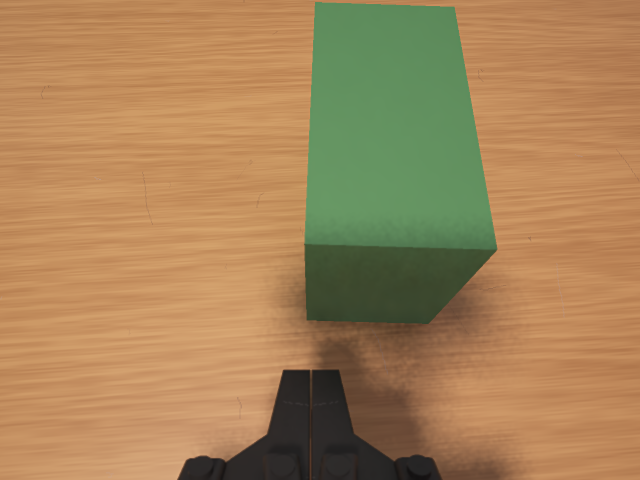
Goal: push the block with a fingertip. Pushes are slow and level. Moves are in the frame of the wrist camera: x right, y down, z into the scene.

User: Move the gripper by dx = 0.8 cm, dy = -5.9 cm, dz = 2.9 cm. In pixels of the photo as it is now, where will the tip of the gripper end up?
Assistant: (338, 175)

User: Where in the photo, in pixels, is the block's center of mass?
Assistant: (375, 174)

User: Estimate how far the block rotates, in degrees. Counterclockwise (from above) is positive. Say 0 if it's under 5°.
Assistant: -7

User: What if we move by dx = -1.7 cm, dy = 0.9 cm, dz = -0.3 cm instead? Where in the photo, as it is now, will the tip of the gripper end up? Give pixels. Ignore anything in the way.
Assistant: (243, 422)

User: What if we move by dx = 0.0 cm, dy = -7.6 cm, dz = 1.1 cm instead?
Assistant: (311, 105)

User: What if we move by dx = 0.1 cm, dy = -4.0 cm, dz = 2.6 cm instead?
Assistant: (314, 230)

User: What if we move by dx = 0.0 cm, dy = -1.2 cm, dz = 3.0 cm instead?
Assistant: (312, 317)
